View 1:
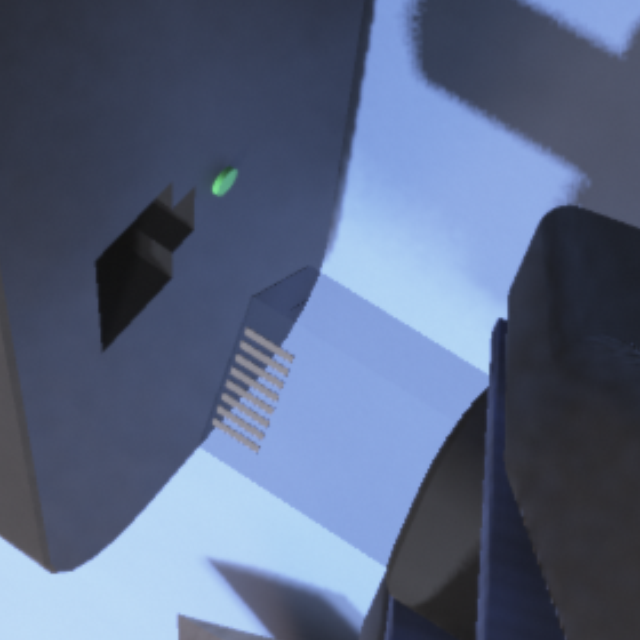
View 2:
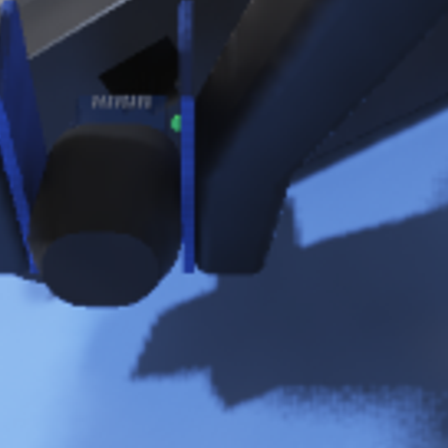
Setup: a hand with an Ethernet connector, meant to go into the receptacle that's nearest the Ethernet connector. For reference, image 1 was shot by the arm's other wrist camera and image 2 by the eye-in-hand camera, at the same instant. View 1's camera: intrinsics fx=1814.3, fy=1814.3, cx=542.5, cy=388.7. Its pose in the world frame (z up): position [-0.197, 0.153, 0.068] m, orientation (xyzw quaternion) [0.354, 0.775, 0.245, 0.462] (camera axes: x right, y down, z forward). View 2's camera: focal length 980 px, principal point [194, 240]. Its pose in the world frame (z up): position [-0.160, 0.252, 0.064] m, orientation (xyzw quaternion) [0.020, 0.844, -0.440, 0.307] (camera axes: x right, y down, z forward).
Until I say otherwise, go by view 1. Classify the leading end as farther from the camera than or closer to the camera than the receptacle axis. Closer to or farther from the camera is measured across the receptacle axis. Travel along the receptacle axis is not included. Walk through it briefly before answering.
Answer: View 1: leading end at [251, 354], receptacle at [136, 270]
View 2: leading end at [123, 118], receptacle at [145, 76]
Let g be the gap along the axis, d the offset away from view 1's camera, and s the offset downward in view 1
s ≈ 0.2 mm
In view 1 it looks 8.8 mm out along the axis: 0.95 g + 0.32 d = 8.8
In view 2 it looks 6.3 mm out along the axis: 0.43 g + 0.87 d - 0.26 s = 6.3
Solving: g = 8.2 mm, d = 3.3 mm
So: Farther
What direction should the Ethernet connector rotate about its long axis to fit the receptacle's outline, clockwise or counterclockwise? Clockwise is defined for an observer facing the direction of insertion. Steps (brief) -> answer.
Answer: Across its leading end, its midline runs from [225, 426] to [279, 278]
Matched to the receptacle, that would run from [255, 398] to [247, 306]
So it's rolled about 32° clockwise
So: Counterclockwise
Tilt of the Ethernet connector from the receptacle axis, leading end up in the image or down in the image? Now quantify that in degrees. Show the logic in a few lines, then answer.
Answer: Leading end at [251, 354]
10 mm back along its center line: [382, 436]
If it were straight, that would be at [381, 444]
The difference has a component of 7.3 px up in the image
At about 16.21 px/mm, that's 7.3 / 16.21 = 0.5 mm
Its rear end leans asin(0.5 / 10) = 3° that way, so its leading end points down in the image
So: 3 degrees down
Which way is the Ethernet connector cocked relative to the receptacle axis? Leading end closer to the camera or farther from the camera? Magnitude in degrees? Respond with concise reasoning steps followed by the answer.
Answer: If it were straight, the Ethernet connector would be seen about 76° from end-on
It's seen about 71° from end-on
Its rear end leans 76 - 71 = 5° closer to the camera, so its leading end points farther from the camera
So: 5 degrees farther
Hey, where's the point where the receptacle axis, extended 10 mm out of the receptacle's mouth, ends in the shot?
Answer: [267, 361]
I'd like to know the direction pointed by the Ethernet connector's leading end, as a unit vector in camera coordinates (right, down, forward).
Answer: [-0.84, -0.51, 0.19]
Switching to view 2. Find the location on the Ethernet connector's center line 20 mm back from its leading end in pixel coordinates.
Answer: [112, 185]
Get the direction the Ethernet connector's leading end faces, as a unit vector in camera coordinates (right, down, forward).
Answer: [0.00, -0.51, 0.86]
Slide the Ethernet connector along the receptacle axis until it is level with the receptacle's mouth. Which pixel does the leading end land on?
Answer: [132, 92]
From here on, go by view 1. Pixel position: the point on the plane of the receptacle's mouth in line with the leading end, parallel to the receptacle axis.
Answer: [148, 282]
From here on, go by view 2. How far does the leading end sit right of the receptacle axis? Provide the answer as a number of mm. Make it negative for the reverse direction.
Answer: -1.1
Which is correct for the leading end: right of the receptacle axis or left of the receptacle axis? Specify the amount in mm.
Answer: 1.1 mm left
